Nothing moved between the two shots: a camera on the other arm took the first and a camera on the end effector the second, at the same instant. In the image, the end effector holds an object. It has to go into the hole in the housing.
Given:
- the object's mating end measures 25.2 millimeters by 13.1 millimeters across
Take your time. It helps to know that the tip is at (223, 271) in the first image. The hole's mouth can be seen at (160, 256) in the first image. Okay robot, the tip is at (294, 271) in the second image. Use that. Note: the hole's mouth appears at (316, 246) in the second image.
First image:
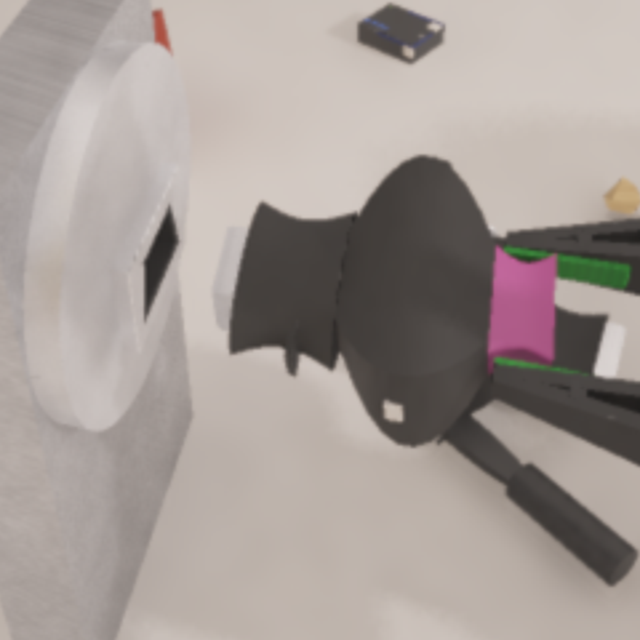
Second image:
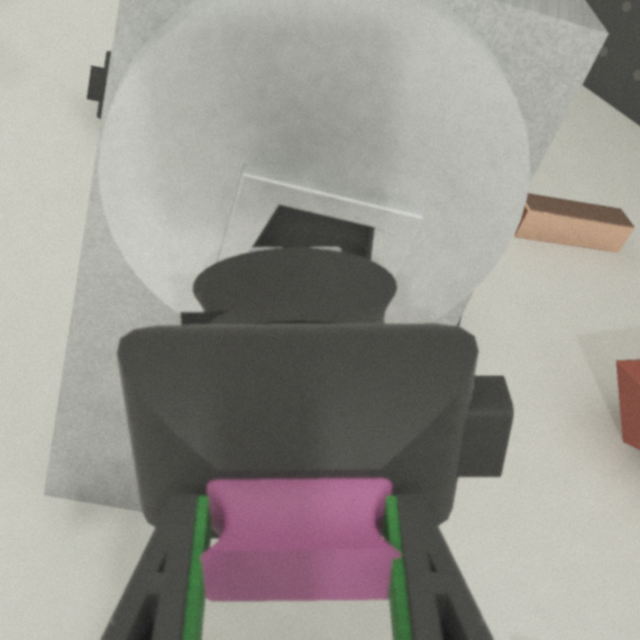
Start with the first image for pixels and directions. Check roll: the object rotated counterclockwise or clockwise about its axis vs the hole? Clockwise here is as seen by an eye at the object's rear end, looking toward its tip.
Counterclockwise
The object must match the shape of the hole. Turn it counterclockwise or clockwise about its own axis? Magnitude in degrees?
16° clockwise
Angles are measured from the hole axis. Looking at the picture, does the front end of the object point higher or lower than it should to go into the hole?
lower
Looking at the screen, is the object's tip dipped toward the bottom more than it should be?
Yes
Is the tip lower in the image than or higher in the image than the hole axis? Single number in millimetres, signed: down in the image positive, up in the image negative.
+1.0
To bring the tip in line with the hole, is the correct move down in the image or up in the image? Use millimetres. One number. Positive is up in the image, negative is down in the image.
+1.0
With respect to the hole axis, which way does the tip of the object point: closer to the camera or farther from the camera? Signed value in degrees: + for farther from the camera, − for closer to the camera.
+2
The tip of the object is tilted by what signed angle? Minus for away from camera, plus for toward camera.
-2°
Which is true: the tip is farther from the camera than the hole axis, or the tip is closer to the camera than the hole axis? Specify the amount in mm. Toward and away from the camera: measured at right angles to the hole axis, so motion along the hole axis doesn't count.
8.8 mm closer
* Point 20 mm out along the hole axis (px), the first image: (233, 269)
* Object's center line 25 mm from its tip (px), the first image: (323, 285)
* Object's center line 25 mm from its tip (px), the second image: (296, 346)
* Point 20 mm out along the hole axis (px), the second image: (317, 300)
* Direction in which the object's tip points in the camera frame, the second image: [-0.01, -0.60, 0.80]
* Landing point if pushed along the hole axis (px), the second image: (294, 221)
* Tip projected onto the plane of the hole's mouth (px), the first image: (150, 258)
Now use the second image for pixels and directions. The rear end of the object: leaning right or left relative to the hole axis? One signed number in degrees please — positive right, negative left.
+1
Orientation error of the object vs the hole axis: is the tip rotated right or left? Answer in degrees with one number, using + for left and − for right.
+1
